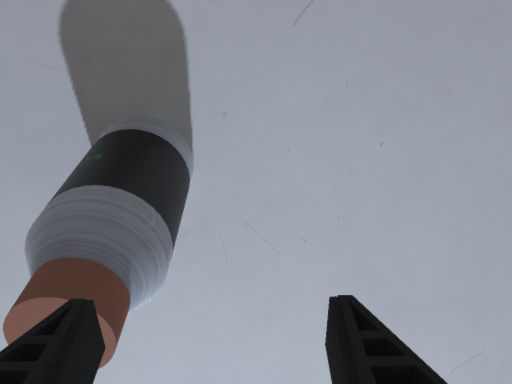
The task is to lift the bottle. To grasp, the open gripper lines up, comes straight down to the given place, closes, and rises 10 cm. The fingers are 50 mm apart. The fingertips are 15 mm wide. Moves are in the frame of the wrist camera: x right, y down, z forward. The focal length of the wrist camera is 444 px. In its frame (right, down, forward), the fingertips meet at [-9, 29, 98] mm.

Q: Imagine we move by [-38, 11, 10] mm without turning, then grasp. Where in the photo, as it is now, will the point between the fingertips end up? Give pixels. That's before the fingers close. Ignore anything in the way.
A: [60, 354]

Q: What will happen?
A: The fingers miss it, and close on air.

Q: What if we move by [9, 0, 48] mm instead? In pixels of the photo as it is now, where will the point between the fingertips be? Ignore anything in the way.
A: [253, 279]
